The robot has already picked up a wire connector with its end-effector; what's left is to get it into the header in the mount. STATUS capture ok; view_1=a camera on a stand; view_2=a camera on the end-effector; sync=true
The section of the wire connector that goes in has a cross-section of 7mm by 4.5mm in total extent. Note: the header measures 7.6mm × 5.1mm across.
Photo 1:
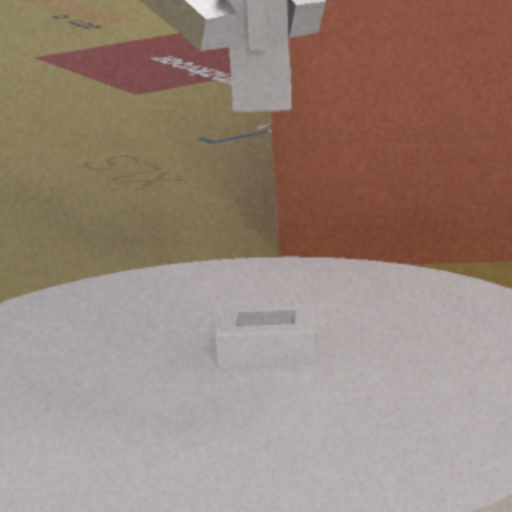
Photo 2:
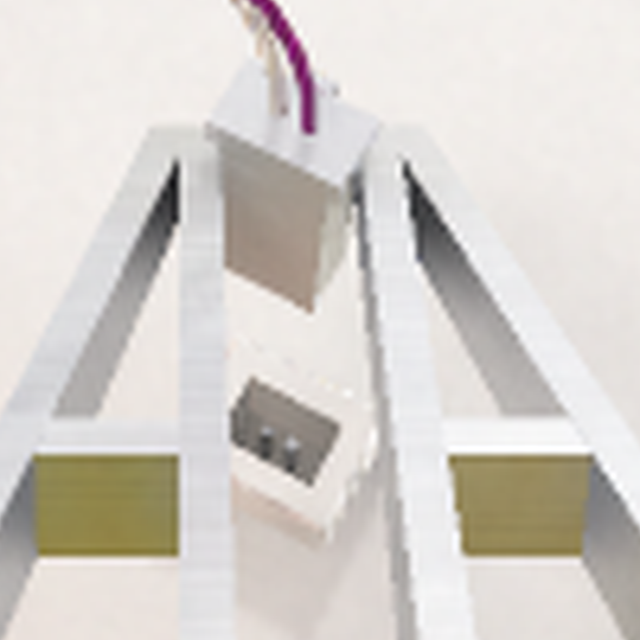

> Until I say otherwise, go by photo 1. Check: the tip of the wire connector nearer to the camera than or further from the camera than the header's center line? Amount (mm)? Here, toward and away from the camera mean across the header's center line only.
Nearer, 0.1 mm
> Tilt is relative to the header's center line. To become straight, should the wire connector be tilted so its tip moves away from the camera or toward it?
It should be tilted so its tip moves toward the camera.
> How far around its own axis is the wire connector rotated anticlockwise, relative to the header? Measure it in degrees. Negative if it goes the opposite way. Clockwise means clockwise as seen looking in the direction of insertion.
0
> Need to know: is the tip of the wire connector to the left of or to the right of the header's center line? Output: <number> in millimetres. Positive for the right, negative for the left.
+1.3
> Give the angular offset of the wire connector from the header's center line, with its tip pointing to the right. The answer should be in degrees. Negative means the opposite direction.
-1
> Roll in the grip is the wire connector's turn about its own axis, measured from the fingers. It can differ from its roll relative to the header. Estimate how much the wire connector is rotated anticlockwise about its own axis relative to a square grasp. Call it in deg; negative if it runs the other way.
-29
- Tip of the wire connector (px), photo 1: (262, 106)
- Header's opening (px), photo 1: (266, 318)
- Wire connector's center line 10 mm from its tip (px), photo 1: (258, 25)
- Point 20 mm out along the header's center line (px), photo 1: (256, 167)
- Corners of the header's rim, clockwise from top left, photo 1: (237, 312), (295, 310), (294, 323), (235, 326)
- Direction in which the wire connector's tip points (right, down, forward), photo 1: [0.03, 0.89, 0.45]
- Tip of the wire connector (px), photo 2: (278, 261)
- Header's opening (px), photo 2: (280, 430)
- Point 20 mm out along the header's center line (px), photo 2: (291, 320)
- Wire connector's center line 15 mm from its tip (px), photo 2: (291, 139)
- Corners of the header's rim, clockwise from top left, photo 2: (250, 375), (344, 425), (311, 486), (216, 435)
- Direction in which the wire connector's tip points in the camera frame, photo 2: [-0.02, 0.61, 0.79]
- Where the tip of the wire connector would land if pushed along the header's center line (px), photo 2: (265, 421)
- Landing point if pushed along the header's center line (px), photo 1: (275, 317)
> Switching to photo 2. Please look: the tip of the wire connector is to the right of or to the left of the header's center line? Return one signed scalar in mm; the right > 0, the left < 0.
-1.2
